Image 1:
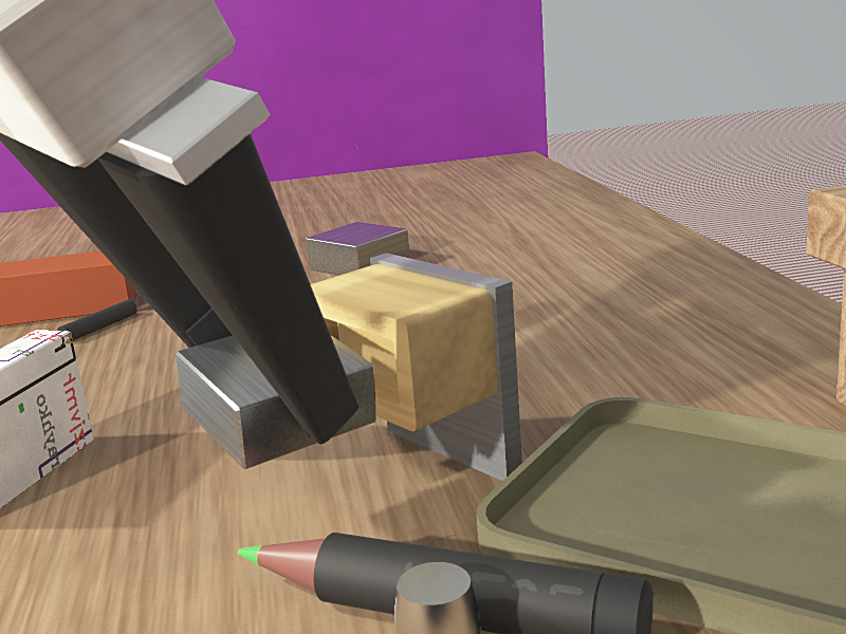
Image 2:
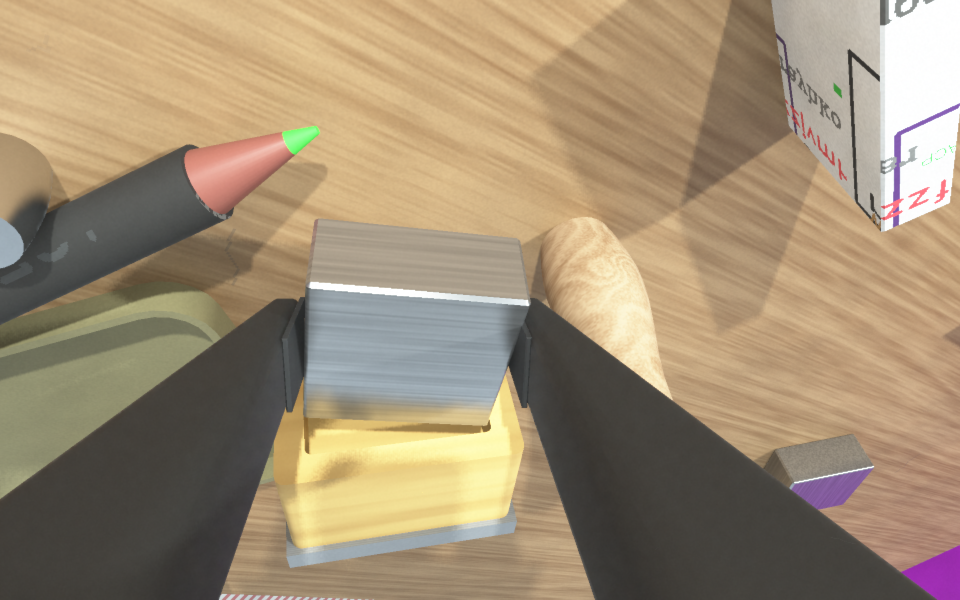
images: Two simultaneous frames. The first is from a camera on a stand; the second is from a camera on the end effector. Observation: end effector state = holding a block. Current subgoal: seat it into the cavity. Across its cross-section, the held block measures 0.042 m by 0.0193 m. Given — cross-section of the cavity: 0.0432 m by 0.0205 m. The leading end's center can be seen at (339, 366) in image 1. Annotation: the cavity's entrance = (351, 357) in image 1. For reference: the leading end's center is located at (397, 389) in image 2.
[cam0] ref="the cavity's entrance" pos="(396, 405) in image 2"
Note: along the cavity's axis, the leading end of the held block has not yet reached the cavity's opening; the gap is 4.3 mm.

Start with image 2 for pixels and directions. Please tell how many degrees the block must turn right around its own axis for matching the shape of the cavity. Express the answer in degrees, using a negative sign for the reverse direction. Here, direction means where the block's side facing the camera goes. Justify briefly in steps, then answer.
Across its leading end, its midline runs from (310, 384) to (481, 393)
Matched to the cavity, that would run from (310, 393) to (479, 385)
So it's rolled about 7° left
Final answer: 7
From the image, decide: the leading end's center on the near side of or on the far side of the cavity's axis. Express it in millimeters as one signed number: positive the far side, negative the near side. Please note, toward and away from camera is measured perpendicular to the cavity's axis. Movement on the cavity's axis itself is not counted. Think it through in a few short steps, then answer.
Image 2: leading end at (397, 389), cavity at (396, 405)
Image 1: leading end at (339, 366), cavity at (351, 357)
Let g be the gap along the axis, d the offset away from image 2's camera, and s the offset to the right in image 2
s ≈ 0.5 mm
In image 2 it looks 3.9 mm out along the axis: 0.56 g + 0.83 d = 3.9
In image 1 it looks 4.4 mm out along the axis: 0.84 g + 0.27 d + 0.47 s = 4.4
Solving: g = 4.4 mm, d = 1.7 mm
Final answer: 1.7
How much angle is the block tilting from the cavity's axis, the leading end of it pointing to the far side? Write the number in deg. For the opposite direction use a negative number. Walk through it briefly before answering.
Leading end at (397, 389)
30 mm back along its center line: (413, 303)
If it were straight, that would be at (396, 304)
The difference has a component of 1.6 px to the far side
At about 3.6 px/mm, that's 1.6 / 3.6 = 0.4 mm
Its tail end leans asin(0.4 / 30) = 1° that way, so its leading end points to the near side
Final answer: -1
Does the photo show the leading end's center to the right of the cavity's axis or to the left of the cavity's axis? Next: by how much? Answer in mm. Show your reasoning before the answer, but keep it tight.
Leading end at (397, 389), cavity at (396, 405)
Gap along the axis ≈ 4.3 mm
Pushed straight in, it lands at (397, 399)
Its miss has a component of 2.0 px right
Scale that way ≈ 4.18 px/mm
Offset = 2.0 / 4.18 = 0.5 mm
Final answer: right, 0.5 mm
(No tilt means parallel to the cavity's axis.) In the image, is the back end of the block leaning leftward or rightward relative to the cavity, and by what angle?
Rightward, 7°
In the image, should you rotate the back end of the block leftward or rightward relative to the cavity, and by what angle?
Leftward, 7°
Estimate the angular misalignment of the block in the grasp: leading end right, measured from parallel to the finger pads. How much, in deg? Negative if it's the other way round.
-7
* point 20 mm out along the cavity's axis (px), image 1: (296, 377)
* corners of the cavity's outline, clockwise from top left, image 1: (306, 311), (393, 340), (400, 406), (313, 371)
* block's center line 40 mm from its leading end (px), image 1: (216, 405)
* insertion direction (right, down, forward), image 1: [0.75, -0.27, 0.61]
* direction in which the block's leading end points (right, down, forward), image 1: [0.82, -0.25, 0.52]
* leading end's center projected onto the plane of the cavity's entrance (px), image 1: (350, 361)
